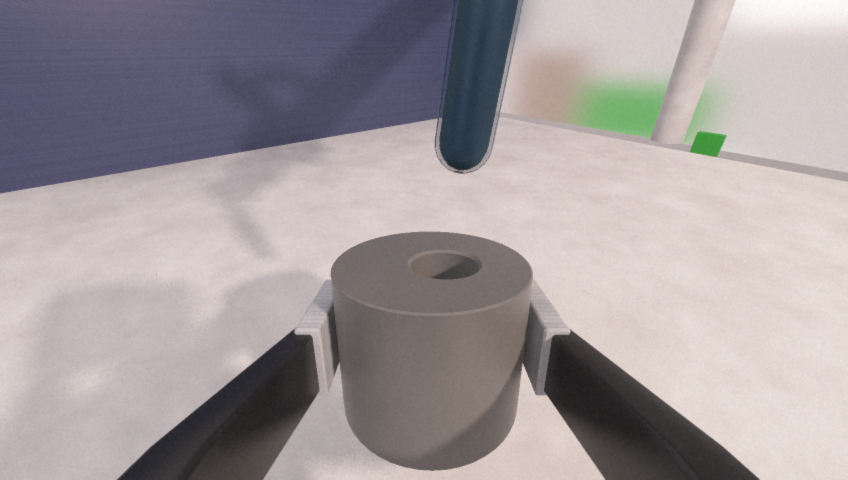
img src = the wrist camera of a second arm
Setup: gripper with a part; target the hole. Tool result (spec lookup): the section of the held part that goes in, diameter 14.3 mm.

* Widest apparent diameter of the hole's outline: 69 px
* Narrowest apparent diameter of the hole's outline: 27 px
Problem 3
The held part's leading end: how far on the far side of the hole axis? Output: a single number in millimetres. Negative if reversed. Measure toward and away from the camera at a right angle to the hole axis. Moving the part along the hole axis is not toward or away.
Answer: 5.0
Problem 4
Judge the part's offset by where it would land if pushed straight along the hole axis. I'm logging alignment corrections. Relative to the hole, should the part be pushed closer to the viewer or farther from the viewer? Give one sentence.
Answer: It should be pushed closer to the viewer.
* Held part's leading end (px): (458, 172)
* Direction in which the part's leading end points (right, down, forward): [-0.13, 0.90, 0.42]
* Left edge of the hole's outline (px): (410, 261)
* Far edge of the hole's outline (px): (445, 250)
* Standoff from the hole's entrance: 22.8 mm
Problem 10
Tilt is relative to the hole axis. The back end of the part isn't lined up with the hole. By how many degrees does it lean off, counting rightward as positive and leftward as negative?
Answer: +8°
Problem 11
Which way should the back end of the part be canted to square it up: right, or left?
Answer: It should be canted left.
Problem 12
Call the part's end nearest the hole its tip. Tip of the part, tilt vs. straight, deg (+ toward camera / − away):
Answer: -5°
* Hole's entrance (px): (444, 262)
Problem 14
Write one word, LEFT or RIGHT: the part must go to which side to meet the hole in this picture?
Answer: LEFT
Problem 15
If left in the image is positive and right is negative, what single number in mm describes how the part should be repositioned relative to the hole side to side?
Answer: +3.0 mm
